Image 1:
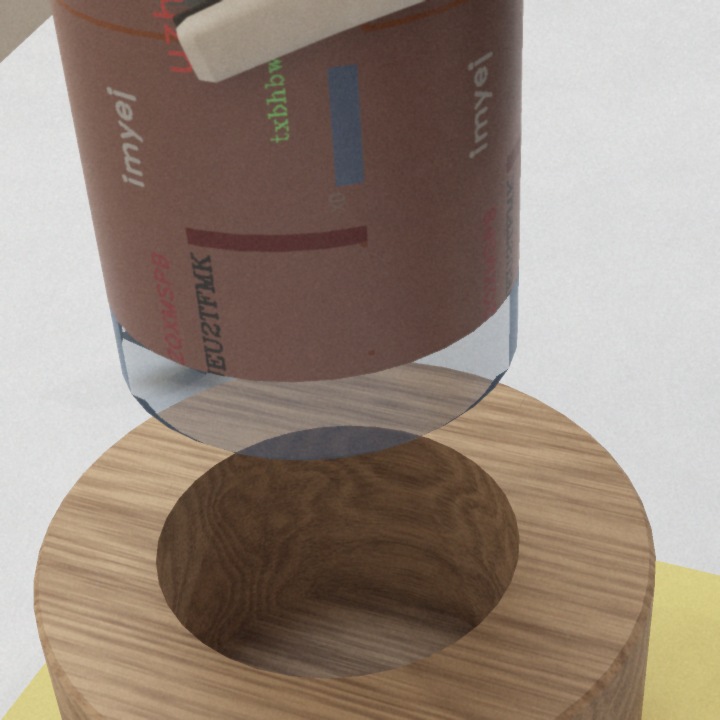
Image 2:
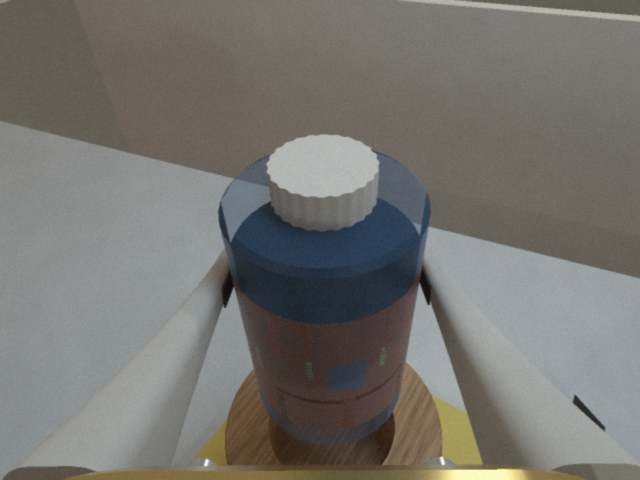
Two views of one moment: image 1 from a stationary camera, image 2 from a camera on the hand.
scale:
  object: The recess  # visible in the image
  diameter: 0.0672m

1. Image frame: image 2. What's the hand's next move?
It's lined up and straight, so push it straight in.
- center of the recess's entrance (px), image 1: [337, 538]
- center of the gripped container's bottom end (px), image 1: [319, 341]
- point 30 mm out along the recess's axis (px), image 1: [326, 410]
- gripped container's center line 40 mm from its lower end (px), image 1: [300, 121]
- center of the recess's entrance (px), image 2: [331, 420]
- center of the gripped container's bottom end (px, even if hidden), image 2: [329, 376]
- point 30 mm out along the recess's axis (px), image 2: [330, 392]
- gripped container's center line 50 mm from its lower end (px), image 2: [327, 309]
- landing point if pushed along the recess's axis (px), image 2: [331, 420]
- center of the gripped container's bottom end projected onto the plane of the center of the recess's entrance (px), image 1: [336, 538]
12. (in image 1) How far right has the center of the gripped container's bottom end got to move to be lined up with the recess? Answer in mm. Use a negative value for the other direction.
+0.1
